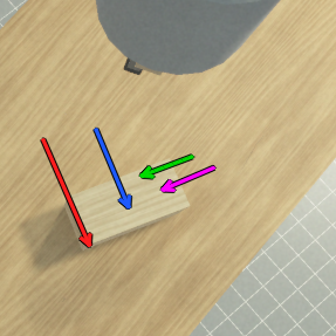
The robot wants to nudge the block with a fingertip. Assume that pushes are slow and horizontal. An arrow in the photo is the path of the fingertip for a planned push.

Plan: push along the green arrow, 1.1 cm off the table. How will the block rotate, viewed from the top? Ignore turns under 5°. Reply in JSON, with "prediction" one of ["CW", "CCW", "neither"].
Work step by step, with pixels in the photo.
The push goes from (191, 156) to (142, 175).
In the photo, it goes mostly left.
The center of mass is at (124, 205).
The push's line passes above the center of mass.
Pushing left, above the center of mass, turns it counterclockwise.
Answer: {"prediction": "CCW"}
